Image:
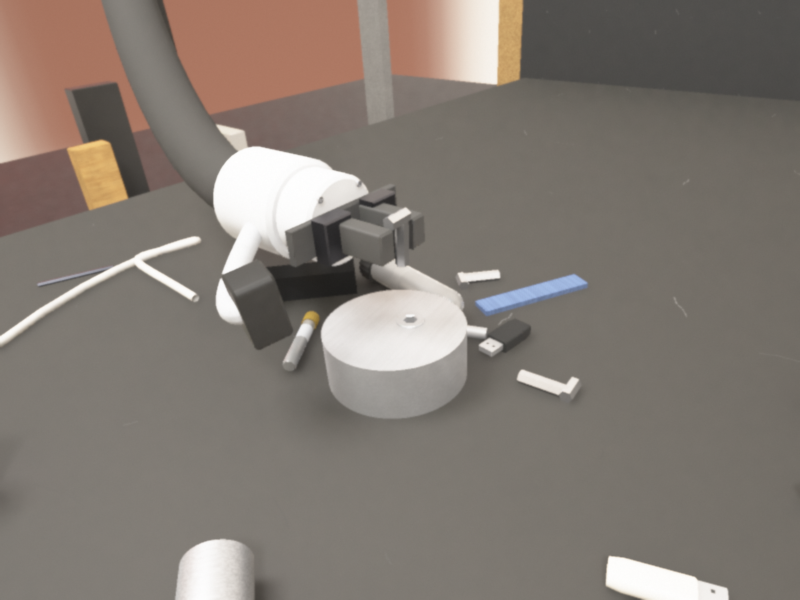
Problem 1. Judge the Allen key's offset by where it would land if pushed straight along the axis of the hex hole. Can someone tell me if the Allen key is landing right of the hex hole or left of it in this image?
It's landing left of it.
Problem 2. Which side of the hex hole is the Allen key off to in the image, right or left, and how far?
Left, 2.9 mm
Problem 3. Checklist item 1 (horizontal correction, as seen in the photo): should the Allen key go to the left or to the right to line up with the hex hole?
Right
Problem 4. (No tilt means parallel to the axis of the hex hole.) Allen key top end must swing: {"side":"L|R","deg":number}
{"side":"L","deg":2}
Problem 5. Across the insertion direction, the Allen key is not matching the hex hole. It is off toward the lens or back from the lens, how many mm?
Back from the lens, 2.0 mm.
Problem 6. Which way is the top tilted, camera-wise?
Toward the camera.
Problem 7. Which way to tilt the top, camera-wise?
Away from the camera.
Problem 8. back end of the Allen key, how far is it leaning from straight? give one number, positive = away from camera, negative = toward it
-6°
